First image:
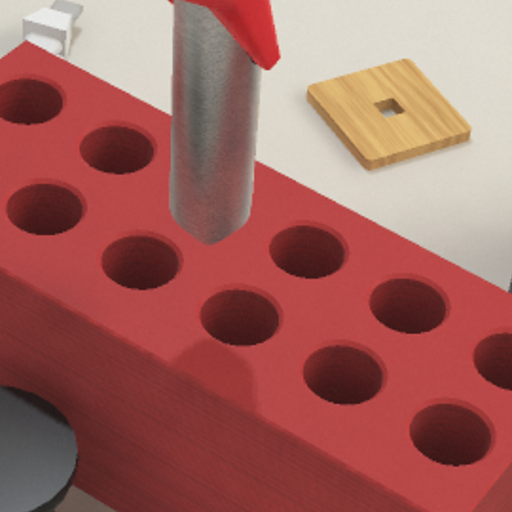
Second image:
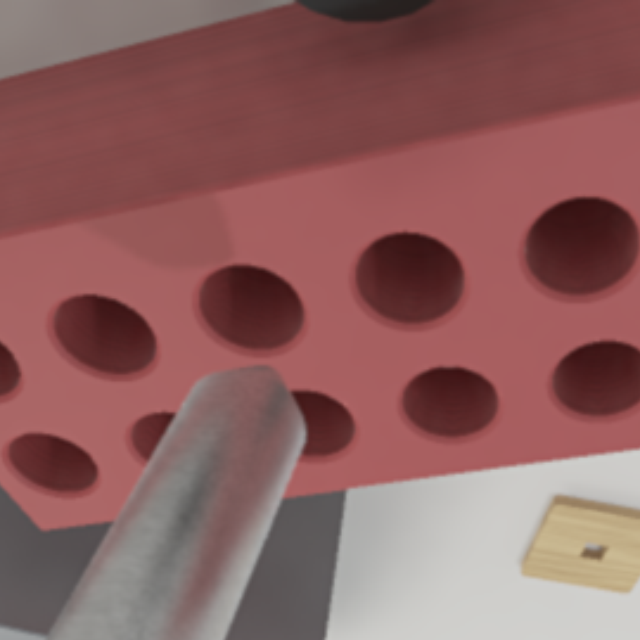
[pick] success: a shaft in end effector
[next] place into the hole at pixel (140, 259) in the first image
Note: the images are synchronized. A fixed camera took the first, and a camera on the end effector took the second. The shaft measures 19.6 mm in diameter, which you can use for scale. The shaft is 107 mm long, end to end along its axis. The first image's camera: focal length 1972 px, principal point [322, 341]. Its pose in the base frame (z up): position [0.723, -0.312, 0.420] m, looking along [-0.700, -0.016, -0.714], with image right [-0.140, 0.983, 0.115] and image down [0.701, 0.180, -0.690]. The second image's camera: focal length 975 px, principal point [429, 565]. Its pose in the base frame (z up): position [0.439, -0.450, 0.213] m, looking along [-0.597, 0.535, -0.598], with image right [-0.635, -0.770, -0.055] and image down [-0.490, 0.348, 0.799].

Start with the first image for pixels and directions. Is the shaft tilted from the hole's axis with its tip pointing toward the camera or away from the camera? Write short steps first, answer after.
Tip at [209, 234]
50 mm back along its center line: [215, 99]
If it were straight, that would be at [225, 72]
The difference has a component of 24.7 px toward the camera
At about 2.82 px/mm, that's 24.7 / 2.82 = 8.8 mm
Its back end leans asin(8.8 / 50) = 10° that way, so its tip points away from the camera
Answer: Away
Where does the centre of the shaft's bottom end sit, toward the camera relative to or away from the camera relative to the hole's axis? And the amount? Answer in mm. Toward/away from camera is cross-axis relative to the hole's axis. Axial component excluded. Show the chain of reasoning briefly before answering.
The first image: tip at [209, 234], hole at [140, 259]
The second image: tip at [265, 381], hole at [409, 283]
Let g be the gap along the axis, d the offset away from the first image's camera, and s the offset to the right in the first image
s ≈ 16.6 mm
In the first image it looks 7.3 mm out along the axis: 0.72 g + 0.69 d - 0.02 s = 7.3
In the second image it looks -22.3 mm across the axis (right is positive): 0.8 d - 0.6 s = -22.3
Solving: g = 25.4 mm, d = -15.4 mm
Answer: 15.4 mm toward
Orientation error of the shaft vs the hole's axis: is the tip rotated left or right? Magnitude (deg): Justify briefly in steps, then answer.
Tip at [209, 234]
50 mm back along its center line: [215, 99]
If it were straight, that would be at [225, 72]
The difference has a component of 8.1 px left
At about 4.48 px/mm, that's 8.1 / 4.48 = 1.8 mm
Its back end leans asin(1.8 / 50) = 2° that way, so its tip points right
Answer: 2 degrees right
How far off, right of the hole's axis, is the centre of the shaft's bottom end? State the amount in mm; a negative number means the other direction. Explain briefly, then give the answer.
Tip at [209, 234], hole at [140, 259]
Gap along the axis ≈ 25.2 mm
Pushed straight in, it lands at [201, 307]
Its miss has a component of 65.2 px right
Scale that way ≈ 3.94 px/mm
Offset = 65.2 / 3.94 = 16.5 mm
Answer: 16.5
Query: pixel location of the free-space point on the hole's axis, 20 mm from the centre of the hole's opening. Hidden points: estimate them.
[144, 201]
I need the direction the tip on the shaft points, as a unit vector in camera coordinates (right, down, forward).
[-0.08, 0.56, 0.83]
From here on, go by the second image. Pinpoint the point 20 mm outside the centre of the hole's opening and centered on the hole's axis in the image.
[401, 357]
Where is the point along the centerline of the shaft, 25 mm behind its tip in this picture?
[219, 475]
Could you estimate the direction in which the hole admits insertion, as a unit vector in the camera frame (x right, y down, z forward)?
[0.05, -0.80, 0.60]
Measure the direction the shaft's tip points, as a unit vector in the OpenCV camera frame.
[0.16, -0.69, 0.70]
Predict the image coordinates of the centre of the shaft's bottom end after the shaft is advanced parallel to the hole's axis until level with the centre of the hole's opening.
[287, 287]
